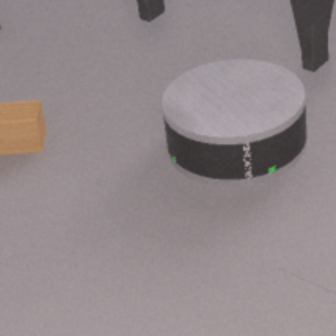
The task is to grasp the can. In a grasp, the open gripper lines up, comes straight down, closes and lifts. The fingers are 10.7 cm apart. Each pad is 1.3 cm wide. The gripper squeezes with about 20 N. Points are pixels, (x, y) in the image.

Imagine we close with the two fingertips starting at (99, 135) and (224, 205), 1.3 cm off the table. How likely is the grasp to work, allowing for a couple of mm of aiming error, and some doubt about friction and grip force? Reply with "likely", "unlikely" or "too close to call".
unlikely
